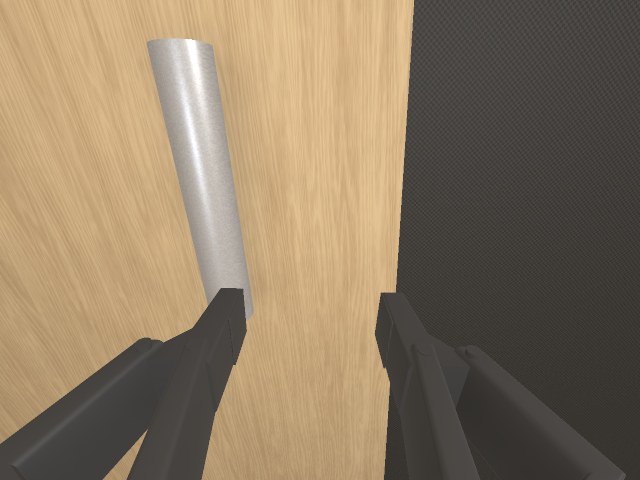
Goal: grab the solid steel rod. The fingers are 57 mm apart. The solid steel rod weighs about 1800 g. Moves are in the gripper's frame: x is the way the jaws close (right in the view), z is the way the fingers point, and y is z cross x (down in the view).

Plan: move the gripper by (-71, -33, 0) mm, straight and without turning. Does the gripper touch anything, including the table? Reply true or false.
false

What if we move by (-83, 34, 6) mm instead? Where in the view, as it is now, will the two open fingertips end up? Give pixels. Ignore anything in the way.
(82, 355) and (199, 358)

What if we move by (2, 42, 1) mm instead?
(255, 379) and (370, 381)

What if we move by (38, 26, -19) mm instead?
(331, 394) and (470, 397)

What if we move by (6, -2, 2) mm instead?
(259, 304) and (390, 307)

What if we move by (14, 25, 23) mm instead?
(284, 321) and (389, 324)

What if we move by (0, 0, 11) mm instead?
(250, 295) and (373, 298)

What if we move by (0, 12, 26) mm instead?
(258, 297) and (365, 299)

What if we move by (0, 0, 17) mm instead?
(253, 287) and (370, 290)
